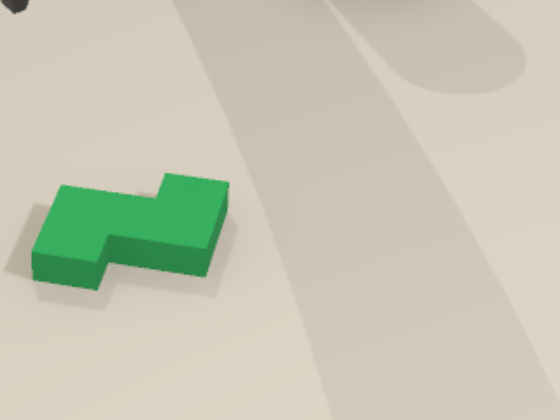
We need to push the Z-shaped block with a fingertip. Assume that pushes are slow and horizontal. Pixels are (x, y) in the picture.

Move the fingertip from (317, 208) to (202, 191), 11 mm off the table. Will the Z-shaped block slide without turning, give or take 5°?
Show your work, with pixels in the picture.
In the picture, it goes mostly left.
The center of mass is at (132, 230). Projected to the push's height, it's at (132, 224).
The push's line passes above the center of mass.
Pushing left, above the center of mass, turns it counterclockwise.
Answer: No.
